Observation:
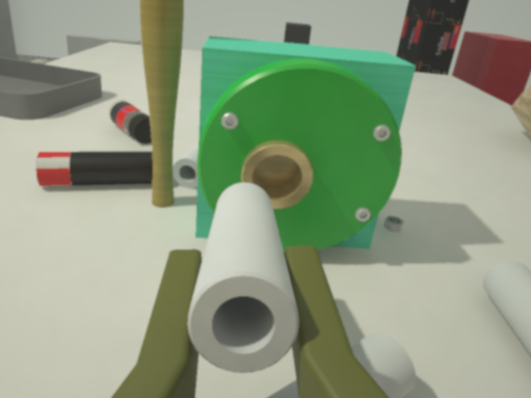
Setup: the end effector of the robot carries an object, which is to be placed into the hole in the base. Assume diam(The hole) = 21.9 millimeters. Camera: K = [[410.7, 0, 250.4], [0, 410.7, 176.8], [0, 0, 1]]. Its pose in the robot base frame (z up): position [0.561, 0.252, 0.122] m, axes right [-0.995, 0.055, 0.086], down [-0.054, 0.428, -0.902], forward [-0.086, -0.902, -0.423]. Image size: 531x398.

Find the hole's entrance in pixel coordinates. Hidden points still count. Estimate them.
(277, 178)

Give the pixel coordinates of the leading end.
(244, 209)

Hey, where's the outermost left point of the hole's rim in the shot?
(252, 180)

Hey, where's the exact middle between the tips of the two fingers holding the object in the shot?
(243, 269)

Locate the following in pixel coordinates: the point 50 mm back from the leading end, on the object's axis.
(243, 262)

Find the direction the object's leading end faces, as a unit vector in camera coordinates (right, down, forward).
[-0.01, -0.19, 0.98]

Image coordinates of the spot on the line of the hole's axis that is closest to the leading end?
(282, 211)

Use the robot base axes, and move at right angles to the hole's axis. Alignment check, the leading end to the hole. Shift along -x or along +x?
-x

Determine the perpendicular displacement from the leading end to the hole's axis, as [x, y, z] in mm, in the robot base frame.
[-14.2, 0.6, 0.5]

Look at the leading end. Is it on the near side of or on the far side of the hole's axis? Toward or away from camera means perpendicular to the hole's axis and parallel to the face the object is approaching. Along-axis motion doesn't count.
Near side

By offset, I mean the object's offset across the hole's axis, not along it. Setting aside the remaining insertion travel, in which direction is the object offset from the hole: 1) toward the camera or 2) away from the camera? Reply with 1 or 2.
1

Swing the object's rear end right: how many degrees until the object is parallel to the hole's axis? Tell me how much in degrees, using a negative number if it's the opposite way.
-1

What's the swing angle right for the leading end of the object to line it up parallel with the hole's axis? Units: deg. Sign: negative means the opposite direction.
1

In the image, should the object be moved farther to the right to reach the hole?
Yes

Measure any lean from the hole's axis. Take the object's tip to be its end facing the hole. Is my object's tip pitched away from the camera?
Yes.

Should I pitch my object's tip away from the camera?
No.

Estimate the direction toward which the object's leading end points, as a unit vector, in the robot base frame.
[-0.06, -0.97, -0.24]
